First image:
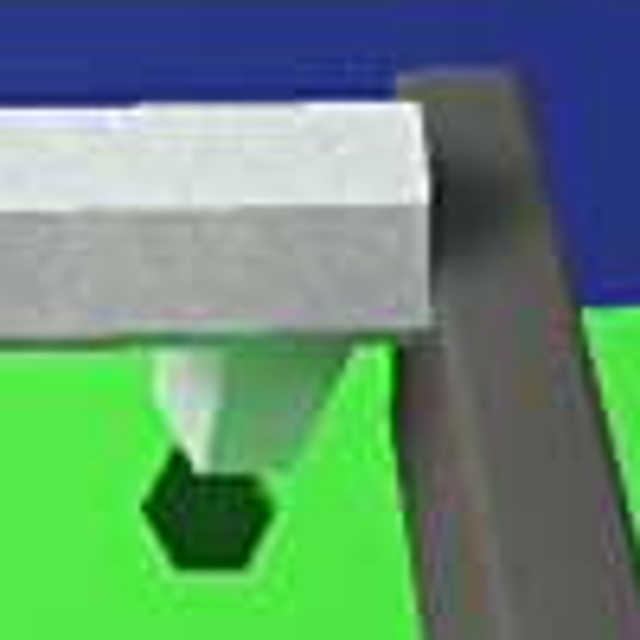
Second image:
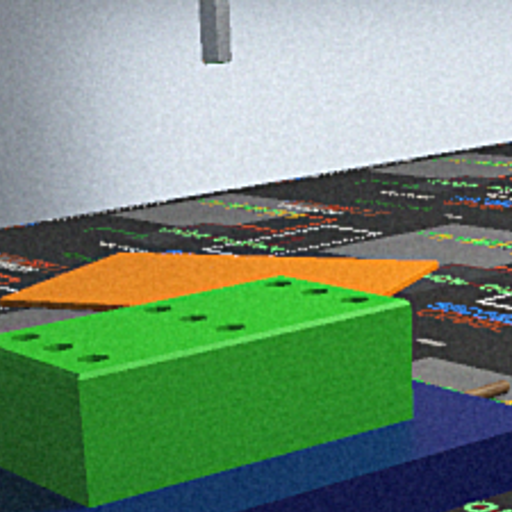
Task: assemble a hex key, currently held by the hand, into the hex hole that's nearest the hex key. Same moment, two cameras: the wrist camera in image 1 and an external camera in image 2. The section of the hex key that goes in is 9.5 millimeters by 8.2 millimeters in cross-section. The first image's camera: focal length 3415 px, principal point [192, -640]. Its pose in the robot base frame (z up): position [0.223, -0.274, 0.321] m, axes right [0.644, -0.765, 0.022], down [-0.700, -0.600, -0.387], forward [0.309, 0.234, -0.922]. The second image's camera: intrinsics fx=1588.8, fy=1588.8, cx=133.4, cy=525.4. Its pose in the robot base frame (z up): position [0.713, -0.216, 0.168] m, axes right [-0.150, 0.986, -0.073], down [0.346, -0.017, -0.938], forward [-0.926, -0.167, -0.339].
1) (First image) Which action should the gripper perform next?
It's lined up and straight, so guide it straight in.

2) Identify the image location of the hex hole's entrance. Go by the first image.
[209, 507]

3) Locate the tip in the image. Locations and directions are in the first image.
[243, 392]

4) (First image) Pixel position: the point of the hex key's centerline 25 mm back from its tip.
[262, 328]

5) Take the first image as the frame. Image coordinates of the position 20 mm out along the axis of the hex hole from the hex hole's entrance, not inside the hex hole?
[217, 484]

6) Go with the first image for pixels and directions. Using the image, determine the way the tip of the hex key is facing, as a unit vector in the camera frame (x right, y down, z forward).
[-0.02, 0.39, 0.92]

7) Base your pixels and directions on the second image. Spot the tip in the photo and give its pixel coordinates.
[216, 62]

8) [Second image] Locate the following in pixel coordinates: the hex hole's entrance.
[230, 327]

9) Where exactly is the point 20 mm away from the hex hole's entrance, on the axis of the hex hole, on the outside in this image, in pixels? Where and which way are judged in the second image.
[226, 262]

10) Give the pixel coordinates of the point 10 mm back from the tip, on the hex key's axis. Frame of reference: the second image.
[215, 26]

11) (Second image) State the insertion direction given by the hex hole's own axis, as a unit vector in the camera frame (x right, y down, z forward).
[0.07, 0.94, 0.34]

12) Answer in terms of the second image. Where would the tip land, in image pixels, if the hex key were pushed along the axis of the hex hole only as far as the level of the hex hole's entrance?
[231, 327]

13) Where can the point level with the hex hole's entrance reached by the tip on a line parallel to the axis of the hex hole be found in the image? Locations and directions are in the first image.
[206, 507]

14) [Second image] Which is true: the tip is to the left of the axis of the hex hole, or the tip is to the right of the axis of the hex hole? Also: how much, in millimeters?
0 mm
